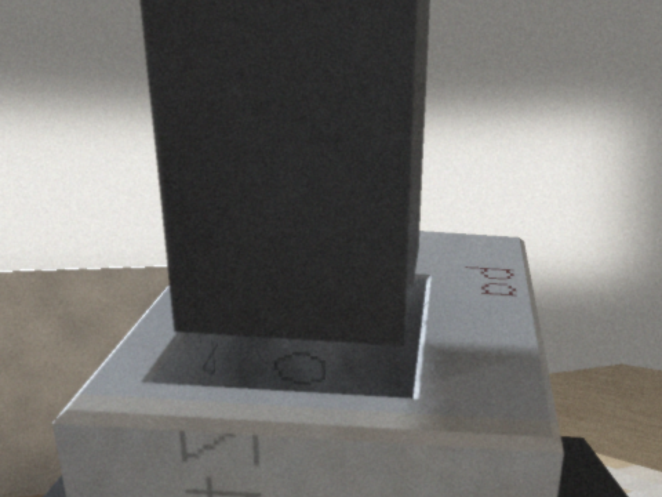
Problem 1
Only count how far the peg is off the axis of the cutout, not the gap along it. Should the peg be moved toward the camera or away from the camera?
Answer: away from the camera

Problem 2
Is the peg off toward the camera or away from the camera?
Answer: toward the camera
